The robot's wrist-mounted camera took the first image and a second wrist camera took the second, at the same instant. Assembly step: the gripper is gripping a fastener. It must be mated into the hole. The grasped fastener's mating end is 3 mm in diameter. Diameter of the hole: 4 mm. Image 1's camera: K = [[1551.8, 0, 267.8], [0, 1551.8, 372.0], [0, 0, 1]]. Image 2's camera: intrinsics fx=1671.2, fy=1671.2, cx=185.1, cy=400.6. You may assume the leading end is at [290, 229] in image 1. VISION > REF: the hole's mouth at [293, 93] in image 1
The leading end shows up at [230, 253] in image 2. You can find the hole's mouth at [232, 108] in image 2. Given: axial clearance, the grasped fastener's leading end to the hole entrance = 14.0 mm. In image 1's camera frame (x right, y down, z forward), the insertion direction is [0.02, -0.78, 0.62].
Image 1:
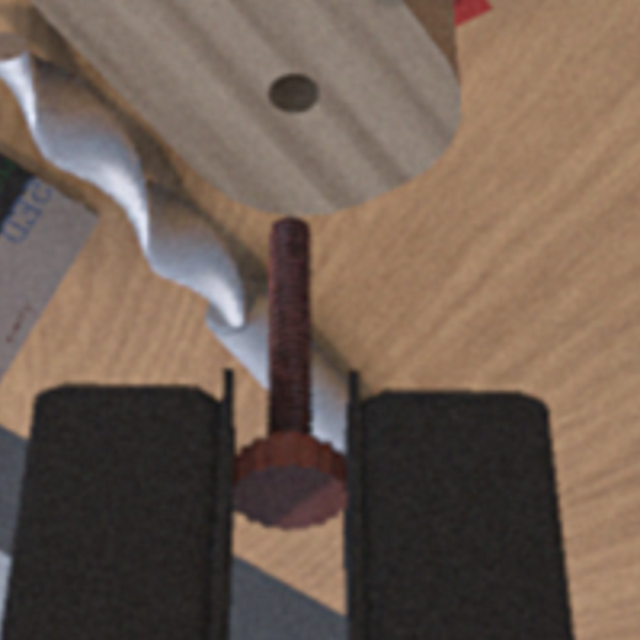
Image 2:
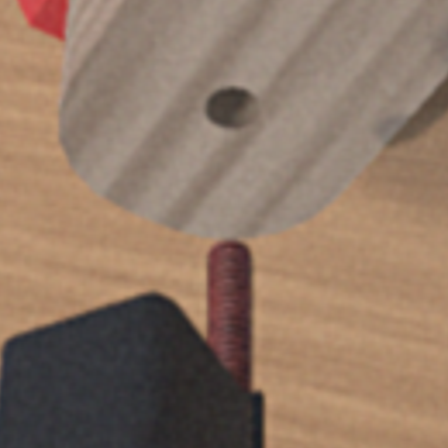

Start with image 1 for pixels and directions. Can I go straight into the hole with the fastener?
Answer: Yes. It's lined up and straight, so guide it straight in.
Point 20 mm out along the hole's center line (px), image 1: [291, 293]
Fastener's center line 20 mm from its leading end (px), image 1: [289, 464]
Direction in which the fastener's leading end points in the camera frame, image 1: [0.01, -0.78, 0.62]
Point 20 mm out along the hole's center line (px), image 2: [231, 323]
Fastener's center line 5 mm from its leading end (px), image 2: [229, 311]
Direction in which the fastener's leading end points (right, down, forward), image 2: [0.02, -0.79, 0.62]
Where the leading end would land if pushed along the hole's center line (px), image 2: [230, 107]
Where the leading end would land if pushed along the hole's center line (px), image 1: [292, 94]
